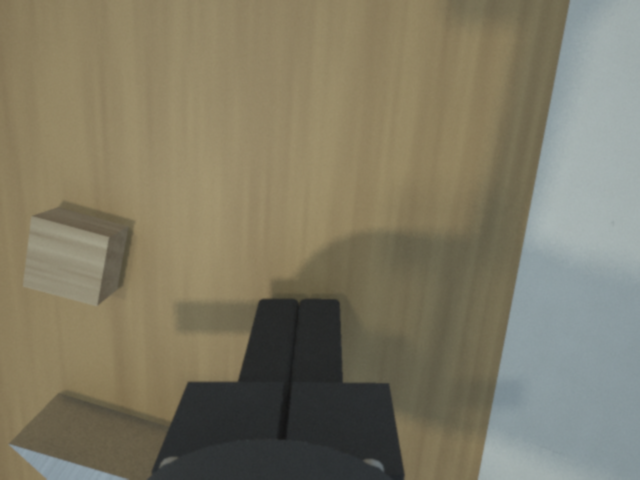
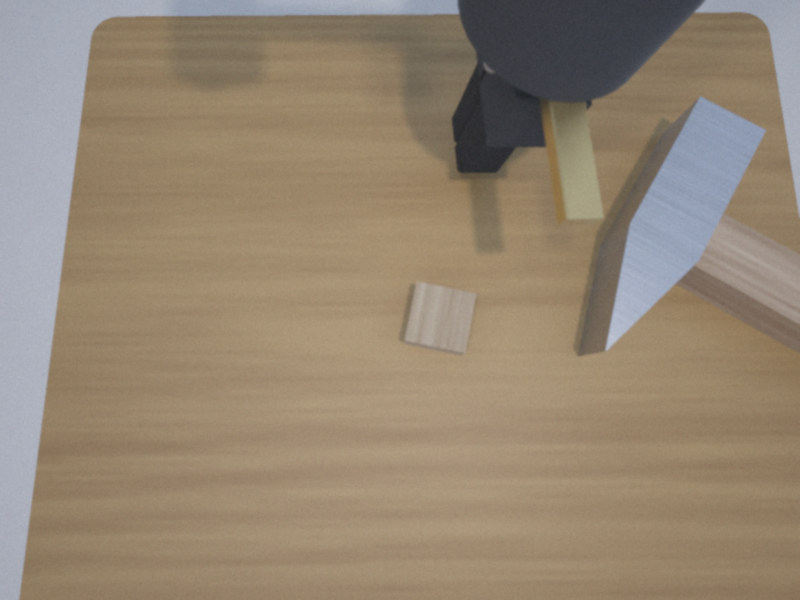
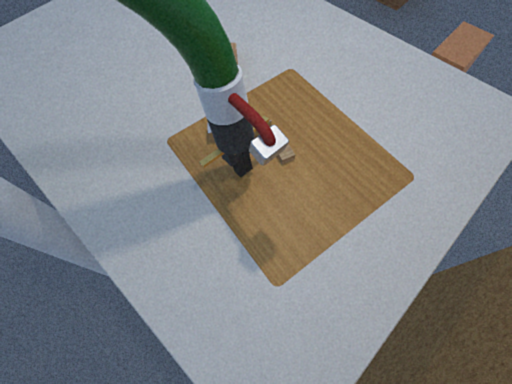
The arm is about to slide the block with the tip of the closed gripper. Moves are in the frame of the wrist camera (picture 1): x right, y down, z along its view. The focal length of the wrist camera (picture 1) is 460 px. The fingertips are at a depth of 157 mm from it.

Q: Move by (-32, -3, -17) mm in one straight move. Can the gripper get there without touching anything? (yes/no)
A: yes

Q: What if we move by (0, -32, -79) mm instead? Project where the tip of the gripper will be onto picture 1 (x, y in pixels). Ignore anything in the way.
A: (279, 211)

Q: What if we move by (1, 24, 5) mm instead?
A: (302, 385)
